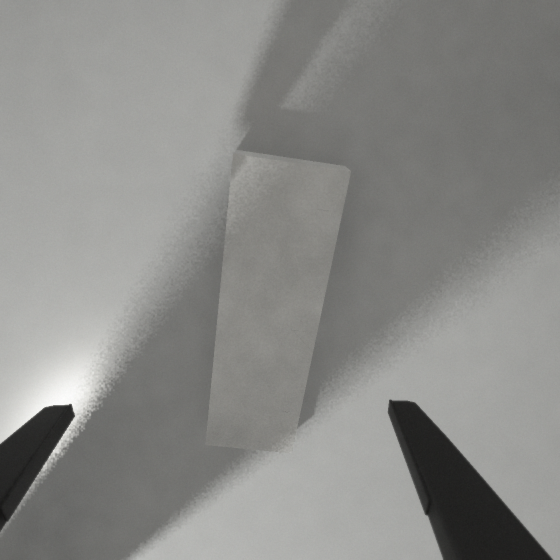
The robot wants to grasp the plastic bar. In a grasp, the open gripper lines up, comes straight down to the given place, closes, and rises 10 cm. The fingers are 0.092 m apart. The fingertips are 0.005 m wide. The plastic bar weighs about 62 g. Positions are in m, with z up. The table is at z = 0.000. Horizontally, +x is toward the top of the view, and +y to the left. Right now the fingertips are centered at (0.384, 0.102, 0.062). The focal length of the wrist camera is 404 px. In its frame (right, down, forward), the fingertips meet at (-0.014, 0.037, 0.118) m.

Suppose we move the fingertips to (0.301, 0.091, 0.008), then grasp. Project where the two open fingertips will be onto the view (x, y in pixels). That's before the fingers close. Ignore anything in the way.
(180, 464) and (364, 462)

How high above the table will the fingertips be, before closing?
0.008 m

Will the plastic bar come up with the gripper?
No
